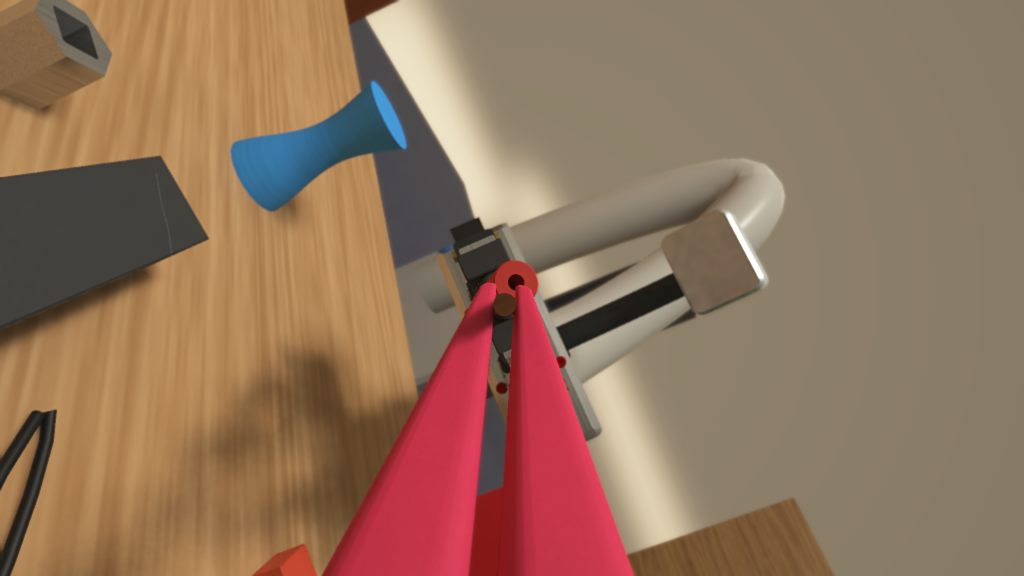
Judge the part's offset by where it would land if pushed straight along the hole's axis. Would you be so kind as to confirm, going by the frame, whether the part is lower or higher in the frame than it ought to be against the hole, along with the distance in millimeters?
Lower, 7.9 mm

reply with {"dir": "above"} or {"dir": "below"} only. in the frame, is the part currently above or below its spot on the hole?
{"dir": "below"}

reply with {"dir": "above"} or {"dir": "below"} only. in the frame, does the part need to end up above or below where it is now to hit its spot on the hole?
{"dir": "above"}

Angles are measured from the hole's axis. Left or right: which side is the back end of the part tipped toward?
Left

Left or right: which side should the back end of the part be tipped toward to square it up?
Right

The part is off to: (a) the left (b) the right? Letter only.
a

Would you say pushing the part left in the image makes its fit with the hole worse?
Yes

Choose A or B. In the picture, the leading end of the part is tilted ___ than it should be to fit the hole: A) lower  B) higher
B

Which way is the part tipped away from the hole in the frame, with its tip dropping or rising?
rising

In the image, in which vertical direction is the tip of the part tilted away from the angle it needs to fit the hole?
Up
